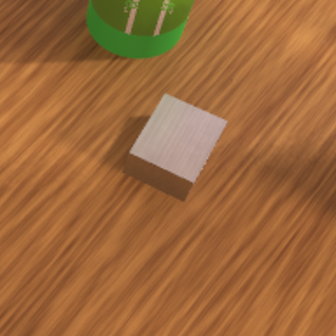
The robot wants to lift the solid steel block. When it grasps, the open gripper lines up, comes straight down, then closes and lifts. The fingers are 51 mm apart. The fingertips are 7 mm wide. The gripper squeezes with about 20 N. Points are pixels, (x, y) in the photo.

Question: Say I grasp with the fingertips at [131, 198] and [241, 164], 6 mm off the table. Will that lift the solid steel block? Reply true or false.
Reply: false
